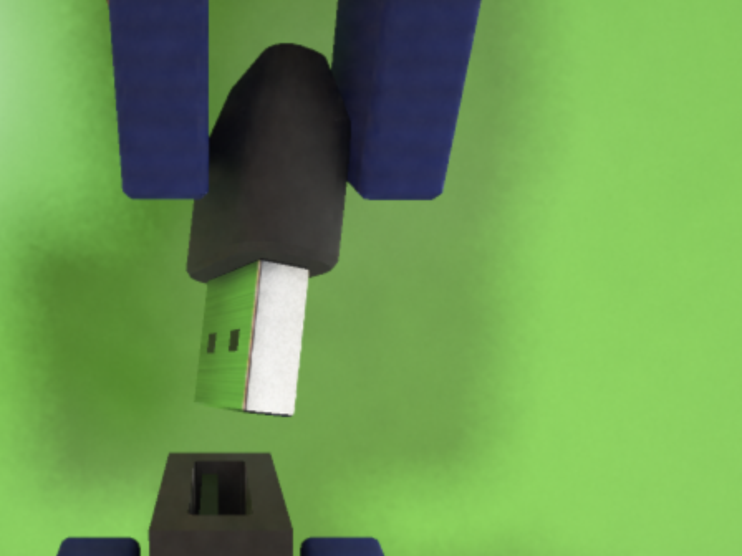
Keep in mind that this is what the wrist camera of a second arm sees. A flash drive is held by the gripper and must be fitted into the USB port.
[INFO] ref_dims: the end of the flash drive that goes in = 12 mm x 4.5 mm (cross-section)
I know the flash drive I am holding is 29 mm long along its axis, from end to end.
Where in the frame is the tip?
(239,410)
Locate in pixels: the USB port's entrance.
(220,484)
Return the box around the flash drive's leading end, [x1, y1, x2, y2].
[192, 404, 294, 418]
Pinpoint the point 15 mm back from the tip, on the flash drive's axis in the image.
(257,239)
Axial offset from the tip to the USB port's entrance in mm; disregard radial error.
5.3 mm
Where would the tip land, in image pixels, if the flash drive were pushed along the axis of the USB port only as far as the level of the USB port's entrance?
(238,468)
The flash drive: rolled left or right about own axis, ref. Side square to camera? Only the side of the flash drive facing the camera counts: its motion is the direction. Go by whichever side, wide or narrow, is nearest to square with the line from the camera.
right
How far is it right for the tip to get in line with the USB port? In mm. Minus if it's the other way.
-1.6
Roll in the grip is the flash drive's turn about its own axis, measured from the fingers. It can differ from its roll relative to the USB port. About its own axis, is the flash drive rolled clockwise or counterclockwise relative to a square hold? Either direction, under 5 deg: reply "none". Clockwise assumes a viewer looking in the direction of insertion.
counterclockwise
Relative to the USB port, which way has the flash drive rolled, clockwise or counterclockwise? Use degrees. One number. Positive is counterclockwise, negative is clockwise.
20
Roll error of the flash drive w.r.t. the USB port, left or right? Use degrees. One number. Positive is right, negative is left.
20
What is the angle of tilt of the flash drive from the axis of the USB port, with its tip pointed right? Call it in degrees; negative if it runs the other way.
-6
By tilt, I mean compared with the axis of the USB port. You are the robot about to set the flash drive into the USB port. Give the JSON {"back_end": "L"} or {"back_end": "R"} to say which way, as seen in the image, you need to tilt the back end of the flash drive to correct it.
{"back_end": "L"}
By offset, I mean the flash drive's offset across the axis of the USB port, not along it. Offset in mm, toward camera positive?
-4.0 mm
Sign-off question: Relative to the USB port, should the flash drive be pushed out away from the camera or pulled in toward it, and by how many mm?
In toward the camera, 4.0 mm
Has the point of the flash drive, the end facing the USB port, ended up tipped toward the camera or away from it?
Toward the camera
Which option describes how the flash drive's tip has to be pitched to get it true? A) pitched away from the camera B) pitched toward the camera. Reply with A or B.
A
